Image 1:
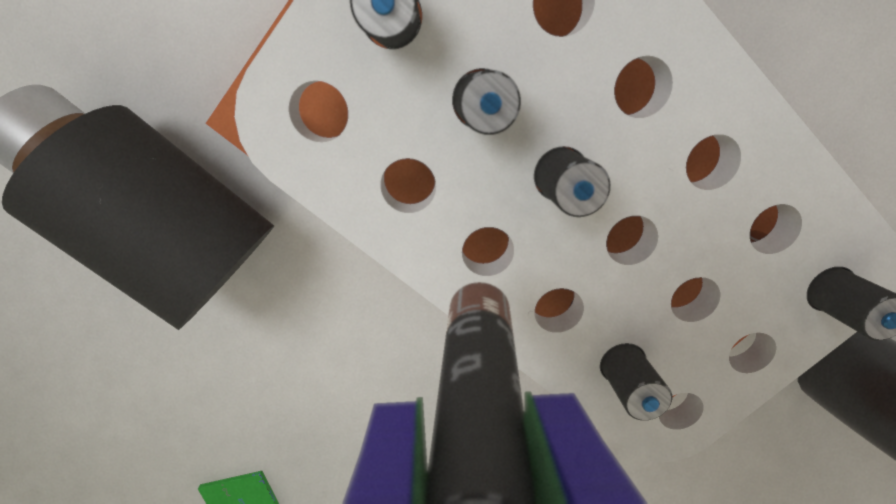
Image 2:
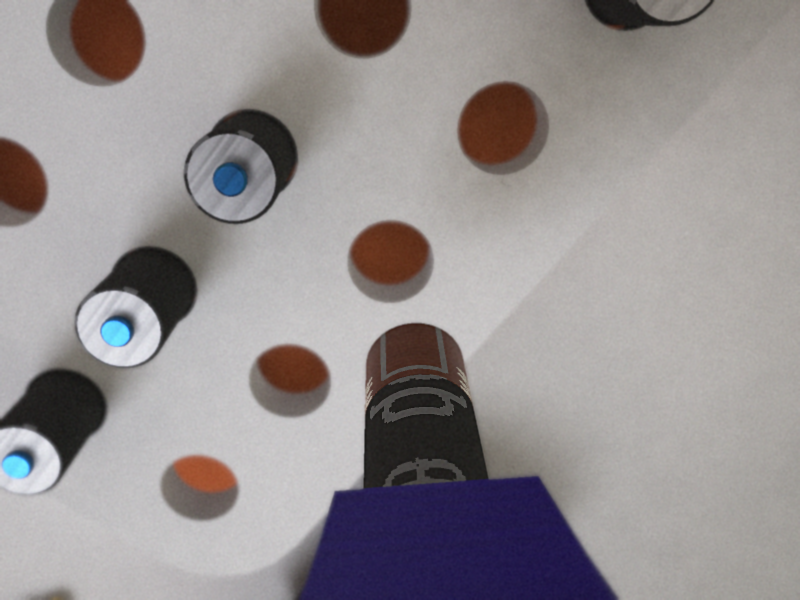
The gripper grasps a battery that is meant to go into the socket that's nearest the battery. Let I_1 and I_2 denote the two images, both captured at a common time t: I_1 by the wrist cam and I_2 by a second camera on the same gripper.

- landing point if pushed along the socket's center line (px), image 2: (405, 290)
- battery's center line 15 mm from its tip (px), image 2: (422, 451)
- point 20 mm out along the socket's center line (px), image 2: (394, 317)
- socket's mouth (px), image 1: (487, 251)
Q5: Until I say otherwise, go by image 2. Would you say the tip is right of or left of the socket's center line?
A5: right
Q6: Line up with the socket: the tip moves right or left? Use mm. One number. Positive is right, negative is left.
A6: -1.6
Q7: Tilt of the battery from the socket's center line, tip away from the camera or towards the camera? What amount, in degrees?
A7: towards, 6°
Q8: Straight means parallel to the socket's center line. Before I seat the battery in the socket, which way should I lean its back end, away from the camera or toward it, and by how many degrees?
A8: Toward the camera, by 6 degrees.
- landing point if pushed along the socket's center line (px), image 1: (469, 260)
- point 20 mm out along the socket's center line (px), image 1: (500, 290)
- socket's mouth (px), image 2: (390, 262)
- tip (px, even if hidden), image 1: (479, 308)
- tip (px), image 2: (414, 364)
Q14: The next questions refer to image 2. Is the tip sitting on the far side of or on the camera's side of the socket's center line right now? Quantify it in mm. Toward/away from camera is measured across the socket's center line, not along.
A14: far side, 4.2 mm
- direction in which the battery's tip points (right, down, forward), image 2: [-0.03, -0.44, 0.90]
